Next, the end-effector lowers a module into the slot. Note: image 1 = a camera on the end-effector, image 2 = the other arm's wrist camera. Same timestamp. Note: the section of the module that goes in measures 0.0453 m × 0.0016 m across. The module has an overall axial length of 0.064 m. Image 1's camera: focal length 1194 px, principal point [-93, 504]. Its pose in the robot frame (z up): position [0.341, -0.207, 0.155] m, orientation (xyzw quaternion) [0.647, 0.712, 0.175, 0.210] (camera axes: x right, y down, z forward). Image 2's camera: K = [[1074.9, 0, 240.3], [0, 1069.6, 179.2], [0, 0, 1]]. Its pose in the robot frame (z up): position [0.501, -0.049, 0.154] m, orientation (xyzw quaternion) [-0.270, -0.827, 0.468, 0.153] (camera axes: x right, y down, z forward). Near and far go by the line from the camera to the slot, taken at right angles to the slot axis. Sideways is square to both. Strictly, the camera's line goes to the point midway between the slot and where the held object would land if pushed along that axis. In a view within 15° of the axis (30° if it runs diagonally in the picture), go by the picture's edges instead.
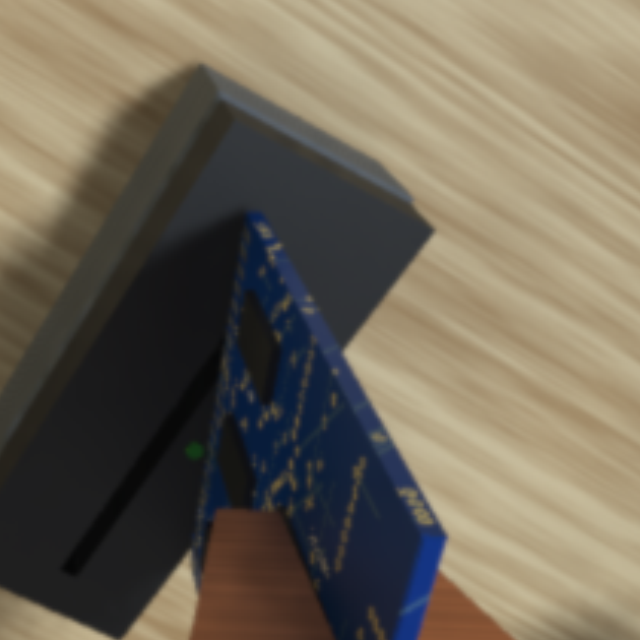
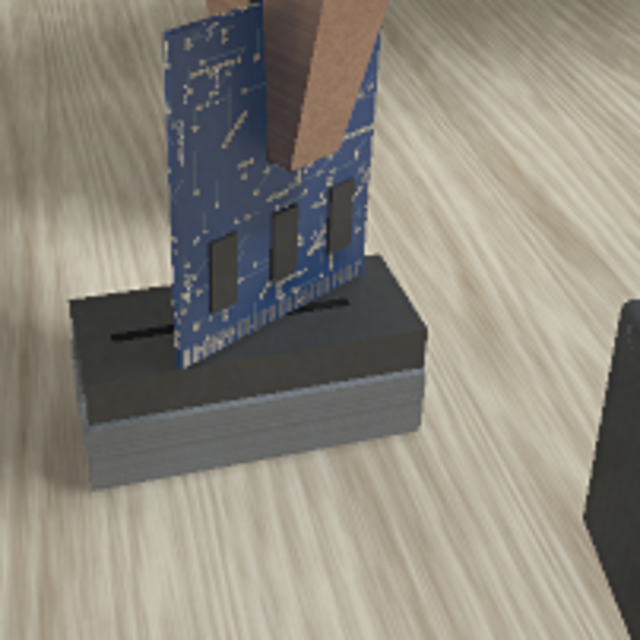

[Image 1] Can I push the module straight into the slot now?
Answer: Not yet. Twist the module 25.7 deg clockwise, as seen from its rear end. Move the module 7 mm left and 3 mm away from the camera. Then push it straight in.
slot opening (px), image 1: [165, 435]
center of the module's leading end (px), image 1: [222, 401]
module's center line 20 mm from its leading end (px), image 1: [251, 488]
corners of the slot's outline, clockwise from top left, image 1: [270, 267], [290, 278], [76, 577], [59, 569]
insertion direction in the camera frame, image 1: [0.07, -0.52, 0.85]
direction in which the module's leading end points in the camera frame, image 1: [0.07, -0.52, 0.85]
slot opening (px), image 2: [232, 319]
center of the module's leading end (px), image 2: [274, 317]
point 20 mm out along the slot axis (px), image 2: [232, 232]
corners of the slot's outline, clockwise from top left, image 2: [110, 334], [346, 297], [351, 305], [112, 343]
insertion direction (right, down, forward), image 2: [0.00, 0.86, 0.51]
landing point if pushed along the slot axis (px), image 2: [274, 322]
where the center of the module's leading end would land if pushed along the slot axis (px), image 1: [220, 396]

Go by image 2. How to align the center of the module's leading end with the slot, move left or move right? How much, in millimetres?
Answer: left, 8 mm

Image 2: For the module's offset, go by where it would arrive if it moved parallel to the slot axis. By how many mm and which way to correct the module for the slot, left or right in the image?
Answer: 8 mm left
